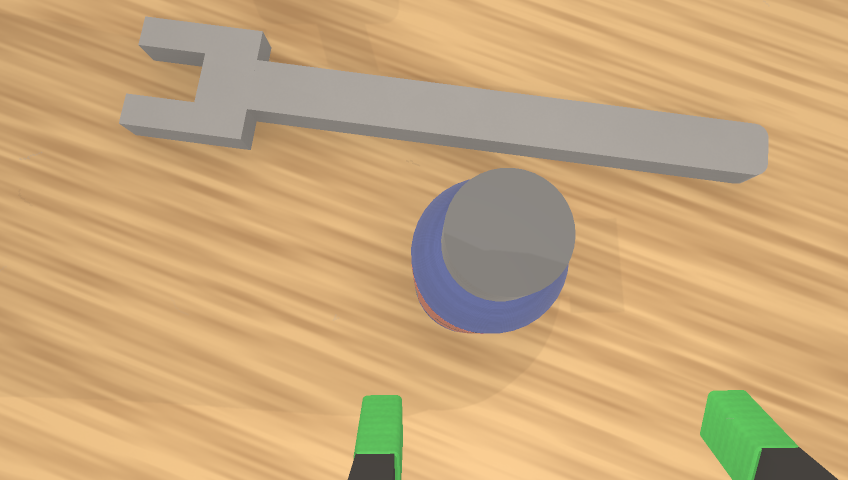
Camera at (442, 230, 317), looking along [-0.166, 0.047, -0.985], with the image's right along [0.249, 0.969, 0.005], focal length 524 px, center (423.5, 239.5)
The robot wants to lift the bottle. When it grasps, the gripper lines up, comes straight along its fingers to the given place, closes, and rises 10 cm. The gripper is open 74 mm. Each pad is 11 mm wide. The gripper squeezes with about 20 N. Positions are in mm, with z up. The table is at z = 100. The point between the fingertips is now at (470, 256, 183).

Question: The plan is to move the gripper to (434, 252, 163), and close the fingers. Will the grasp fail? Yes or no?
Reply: No

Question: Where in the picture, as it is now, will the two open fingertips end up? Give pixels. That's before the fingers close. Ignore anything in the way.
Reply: (360, 289) and (611, 285)

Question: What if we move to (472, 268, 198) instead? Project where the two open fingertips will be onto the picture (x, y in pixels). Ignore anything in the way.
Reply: (453, 427) and (791, 422)

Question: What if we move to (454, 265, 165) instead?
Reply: (419, 346) and (679, 342)
